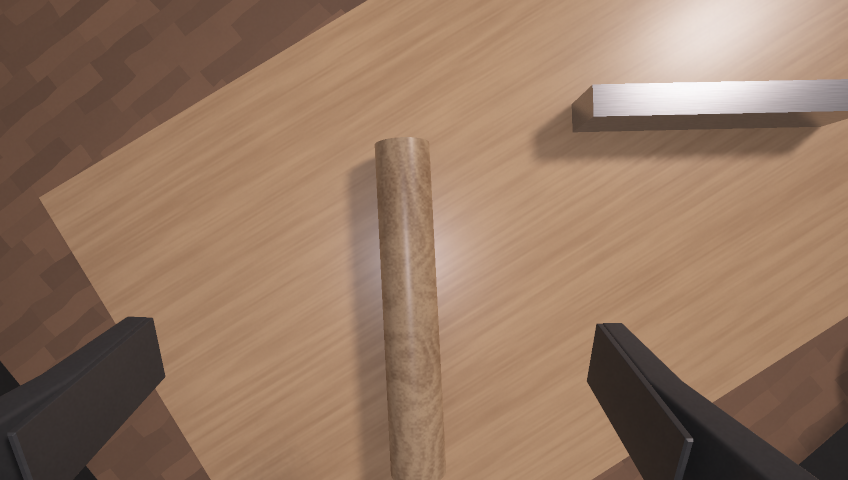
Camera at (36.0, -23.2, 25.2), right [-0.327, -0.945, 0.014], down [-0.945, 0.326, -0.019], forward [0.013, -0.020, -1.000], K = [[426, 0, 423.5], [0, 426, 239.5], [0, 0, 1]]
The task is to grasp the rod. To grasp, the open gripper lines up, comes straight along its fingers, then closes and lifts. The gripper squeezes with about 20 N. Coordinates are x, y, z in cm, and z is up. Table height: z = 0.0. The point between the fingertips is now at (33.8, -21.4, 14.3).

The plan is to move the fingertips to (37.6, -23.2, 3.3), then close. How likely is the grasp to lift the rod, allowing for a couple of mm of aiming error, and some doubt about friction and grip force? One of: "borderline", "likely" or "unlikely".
unlikely

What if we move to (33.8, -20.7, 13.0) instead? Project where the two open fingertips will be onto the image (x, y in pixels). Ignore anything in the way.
(164, 344) and (550, 349)

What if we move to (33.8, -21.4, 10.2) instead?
(229, 320) and (542, 324)

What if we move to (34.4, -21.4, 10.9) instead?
(215, 307) and (544, 312)

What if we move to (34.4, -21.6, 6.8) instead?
(267, 293) and (521, 296)

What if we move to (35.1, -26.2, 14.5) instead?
(320, 239) and (751, 246)

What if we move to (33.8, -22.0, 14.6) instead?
(175, 343) and (618, 348)

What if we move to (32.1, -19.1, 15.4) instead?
(60, 466) and (543, 469)

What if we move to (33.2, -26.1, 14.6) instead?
(340, 312) and (778, 318)
